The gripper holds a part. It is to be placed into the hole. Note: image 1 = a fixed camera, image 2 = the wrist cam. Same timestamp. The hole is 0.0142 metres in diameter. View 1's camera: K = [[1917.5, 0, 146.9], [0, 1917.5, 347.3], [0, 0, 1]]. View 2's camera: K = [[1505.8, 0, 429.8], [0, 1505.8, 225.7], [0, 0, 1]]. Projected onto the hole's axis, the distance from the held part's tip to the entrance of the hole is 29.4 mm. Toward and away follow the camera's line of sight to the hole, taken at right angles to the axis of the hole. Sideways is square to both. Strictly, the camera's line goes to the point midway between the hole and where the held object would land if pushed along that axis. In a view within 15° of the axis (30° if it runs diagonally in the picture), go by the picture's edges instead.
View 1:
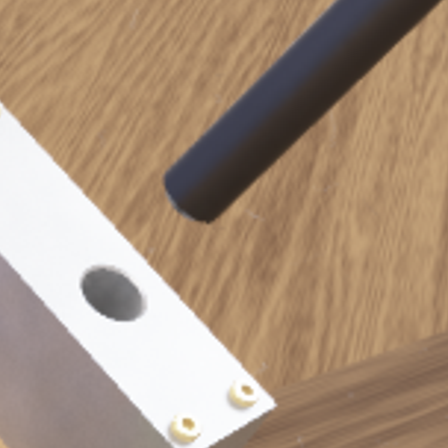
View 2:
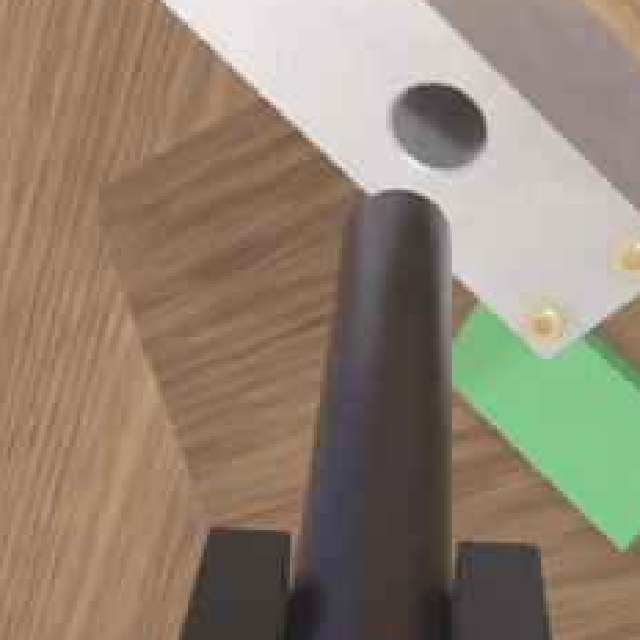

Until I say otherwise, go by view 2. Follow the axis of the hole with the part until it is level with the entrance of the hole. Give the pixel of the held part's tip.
[455, 127]

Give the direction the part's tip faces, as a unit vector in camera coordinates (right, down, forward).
[0.01, -0.43, 0.90]

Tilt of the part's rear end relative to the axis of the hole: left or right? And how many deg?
Right, 10.3 deg

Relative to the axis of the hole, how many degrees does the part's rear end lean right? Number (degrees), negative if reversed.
10.3

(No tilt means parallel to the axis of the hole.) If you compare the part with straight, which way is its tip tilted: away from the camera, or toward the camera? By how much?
Away from the camera, 12.0 degrees

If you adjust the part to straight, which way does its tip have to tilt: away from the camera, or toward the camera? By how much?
Toward the camera, 12.0 degrees

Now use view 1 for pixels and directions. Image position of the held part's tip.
[184, 202]

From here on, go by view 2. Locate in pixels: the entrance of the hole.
[437, 129]

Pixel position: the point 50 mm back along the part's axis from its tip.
[381, 451]

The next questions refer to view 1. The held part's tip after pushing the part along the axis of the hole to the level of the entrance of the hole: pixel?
[125, 294]

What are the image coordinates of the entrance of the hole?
[113, 292]

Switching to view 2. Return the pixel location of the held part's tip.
[398, 231]

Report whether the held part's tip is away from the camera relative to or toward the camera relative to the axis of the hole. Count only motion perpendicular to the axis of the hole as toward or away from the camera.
Toward

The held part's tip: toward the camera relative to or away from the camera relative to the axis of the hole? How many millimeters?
Toward, 1.7 mm

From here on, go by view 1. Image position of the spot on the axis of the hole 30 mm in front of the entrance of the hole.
[173, 198]

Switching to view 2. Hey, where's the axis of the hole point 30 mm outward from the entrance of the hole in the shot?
[377, 235]

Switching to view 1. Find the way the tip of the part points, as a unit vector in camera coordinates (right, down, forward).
[-0.62, 0.59, 0.52]

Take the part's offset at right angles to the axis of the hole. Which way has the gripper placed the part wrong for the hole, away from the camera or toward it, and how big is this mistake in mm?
Away from the camera, 1.5 mm.

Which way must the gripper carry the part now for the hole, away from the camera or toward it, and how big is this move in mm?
Toward the camera, 1.5 mm.
